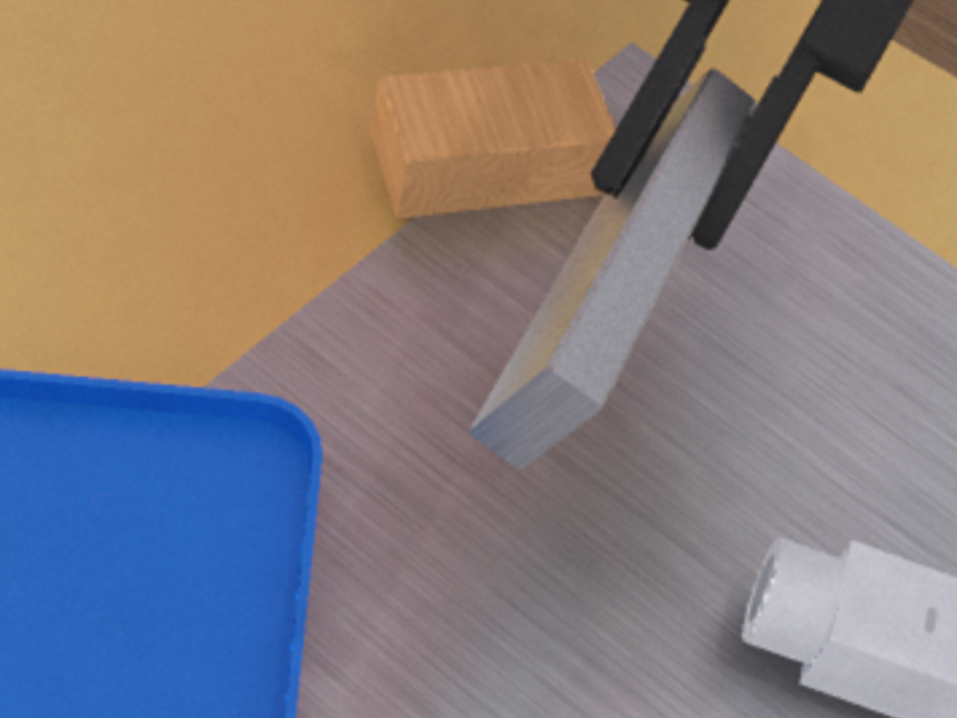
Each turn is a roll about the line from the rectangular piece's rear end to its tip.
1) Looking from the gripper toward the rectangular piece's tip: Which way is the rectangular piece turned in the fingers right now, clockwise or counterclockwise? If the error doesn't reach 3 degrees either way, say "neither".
counterclockwise
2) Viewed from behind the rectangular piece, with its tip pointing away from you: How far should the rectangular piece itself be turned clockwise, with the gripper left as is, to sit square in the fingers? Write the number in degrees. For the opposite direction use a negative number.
19
